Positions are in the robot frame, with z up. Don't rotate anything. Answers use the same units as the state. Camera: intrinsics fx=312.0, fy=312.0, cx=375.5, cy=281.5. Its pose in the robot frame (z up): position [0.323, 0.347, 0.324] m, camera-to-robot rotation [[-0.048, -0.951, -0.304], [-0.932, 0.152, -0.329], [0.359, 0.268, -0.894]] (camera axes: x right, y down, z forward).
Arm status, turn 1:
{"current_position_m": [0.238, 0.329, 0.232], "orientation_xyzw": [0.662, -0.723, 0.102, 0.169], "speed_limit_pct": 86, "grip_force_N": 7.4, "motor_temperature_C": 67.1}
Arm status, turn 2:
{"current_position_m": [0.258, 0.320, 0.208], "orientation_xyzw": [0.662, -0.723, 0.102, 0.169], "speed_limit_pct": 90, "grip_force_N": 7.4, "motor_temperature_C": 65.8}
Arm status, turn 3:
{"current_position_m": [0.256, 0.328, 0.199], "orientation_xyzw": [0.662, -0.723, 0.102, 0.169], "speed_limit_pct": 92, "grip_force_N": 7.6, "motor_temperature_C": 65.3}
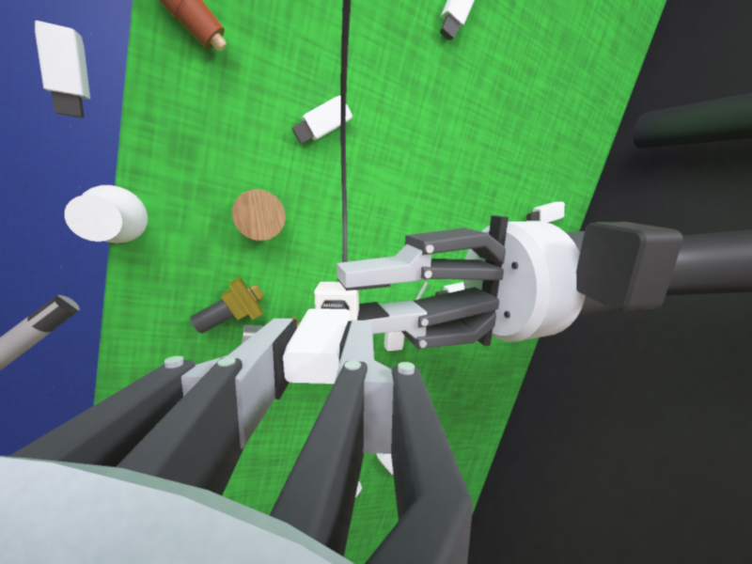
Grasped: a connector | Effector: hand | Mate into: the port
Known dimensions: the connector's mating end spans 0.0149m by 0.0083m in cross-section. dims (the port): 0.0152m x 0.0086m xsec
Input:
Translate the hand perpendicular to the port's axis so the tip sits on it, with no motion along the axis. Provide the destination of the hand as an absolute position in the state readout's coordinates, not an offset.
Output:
[0.256, 0.328, 0.199]
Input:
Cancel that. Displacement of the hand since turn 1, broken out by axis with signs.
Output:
[0.018, -0.001, -0.033]
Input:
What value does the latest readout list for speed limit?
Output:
92%
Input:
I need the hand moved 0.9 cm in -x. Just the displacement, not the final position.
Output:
[-0.009, 0.000, 0.000]
